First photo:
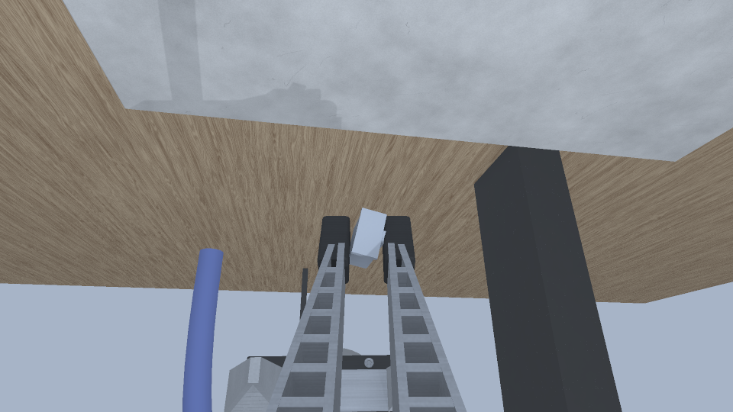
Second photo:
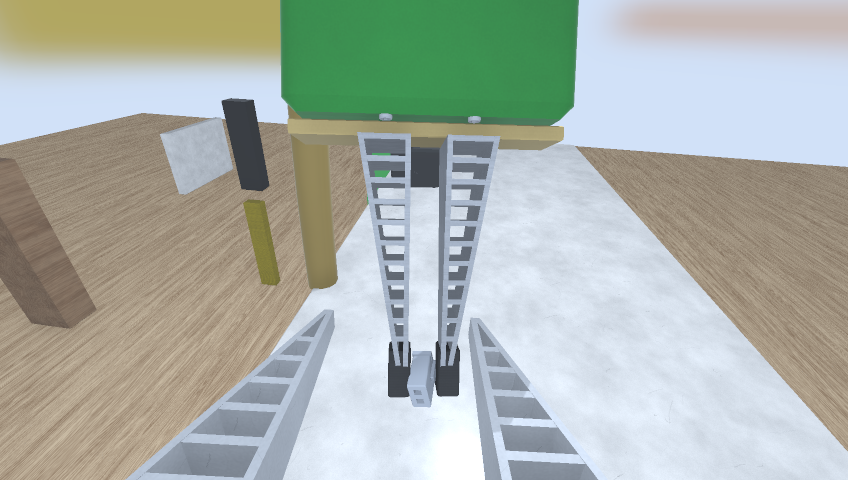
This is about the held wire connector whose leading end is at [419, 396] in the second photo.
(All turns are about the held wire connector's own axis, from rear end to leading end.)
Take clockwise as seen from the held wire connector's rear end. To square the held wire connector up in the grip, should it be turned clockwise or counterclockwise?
Counterclockwise
